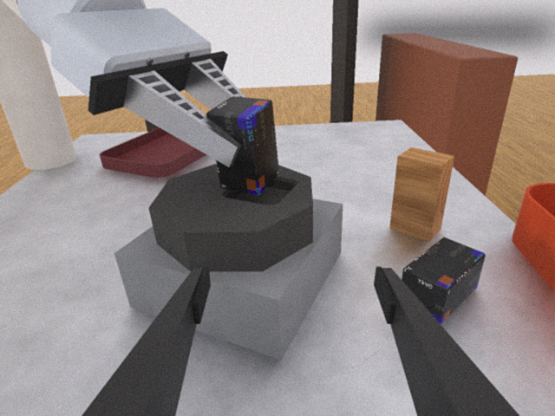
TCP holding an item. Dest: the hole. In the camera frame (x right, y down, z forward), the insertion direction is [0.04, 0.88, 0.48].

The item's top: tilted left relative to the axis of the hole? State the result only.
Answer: Yes
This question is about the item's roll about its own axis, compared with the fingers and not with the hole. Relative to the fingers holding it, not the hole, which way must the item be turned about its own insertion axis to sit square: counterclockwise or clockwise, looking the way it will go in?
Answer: Clockwise
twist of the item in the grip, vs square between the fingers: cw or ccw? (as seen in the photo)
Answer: ccw
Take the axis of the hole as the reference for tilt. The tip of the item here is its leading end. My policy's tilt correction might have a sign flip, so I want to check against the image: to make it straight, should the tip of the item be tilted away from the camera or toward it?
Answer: The tip should be tilted toward the camera.
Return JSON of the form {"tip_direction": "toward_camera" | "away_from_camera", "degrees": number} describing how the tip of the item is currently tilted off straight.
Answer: {"tip_direction": "away_from_camera", "degrees": 6}
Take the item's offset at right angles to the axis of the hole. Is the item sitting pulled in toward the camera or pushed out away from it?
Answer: Pushed out away from the camera, 6 mm.
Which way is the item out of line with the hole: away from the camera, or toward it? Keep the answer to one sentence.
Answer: It is out of line away from the camera.
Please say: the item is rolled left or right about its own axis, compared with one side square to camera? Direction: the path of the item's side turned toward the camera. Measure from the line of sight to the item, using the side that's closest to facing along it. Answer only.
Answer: Left
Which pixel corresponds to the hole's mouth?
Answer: [261, 188]
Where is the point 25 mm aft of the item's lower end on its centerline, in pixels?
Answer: [246, 148]
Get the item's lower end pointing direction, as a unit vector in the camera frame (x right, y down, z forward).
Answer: [0.08, 0.81, 0.58]
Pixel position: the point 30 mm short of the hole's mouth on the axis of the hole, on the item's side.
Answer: [258, 147]
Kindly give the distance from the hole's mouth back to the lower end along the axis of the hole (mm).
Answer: 3
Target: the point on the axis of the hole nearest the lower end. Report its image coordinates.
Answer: [260, 183]
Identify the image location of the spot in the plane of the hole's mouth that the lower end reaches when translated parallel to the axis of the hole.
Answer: [251, 184]
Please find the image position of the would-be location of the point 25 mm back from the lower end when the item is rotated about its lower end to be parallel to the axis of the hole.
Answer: [247, 147]
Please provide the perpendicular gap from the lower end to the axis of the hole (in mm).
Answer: 9
